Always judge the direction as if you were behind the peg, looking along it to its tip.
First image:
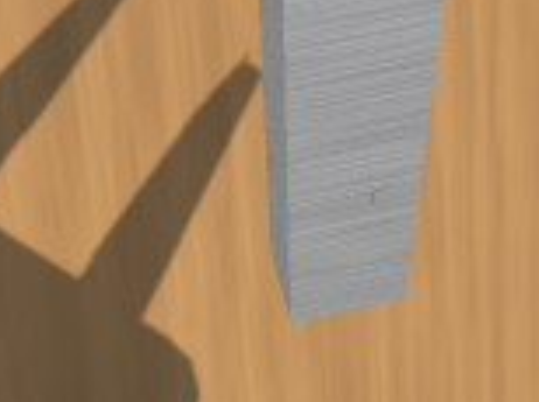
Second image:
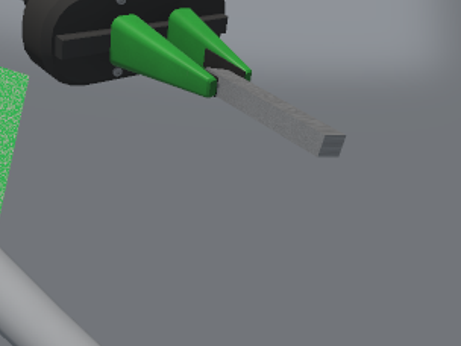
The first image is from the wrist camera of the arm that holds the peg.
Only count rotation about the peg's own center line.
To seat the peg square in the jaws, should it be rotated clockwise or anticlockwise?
Clockwise
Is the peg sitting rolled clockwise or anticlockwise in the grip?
Anticlockwise
